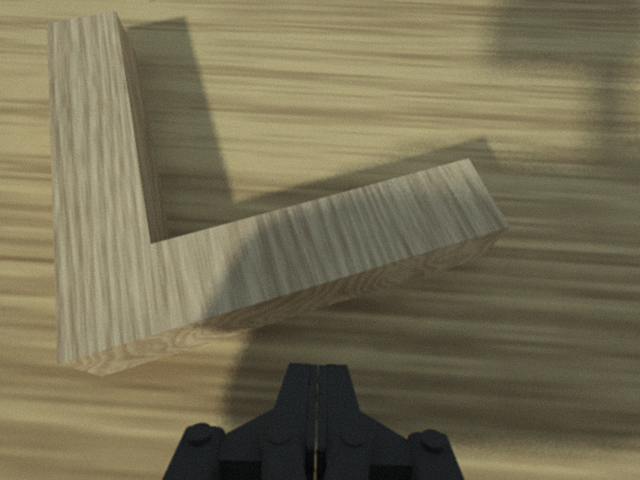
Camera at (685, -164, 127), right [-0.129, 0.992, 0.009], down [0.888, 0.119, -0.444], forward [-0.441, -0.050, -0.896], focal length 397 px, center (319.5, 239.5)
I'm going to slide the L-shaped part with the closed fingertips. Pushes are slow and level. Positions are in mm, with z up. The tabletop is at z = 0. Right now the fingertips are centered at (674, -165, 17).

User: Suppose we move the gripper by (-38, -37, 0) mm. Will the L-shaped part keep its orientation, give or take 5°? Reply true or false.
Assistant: true
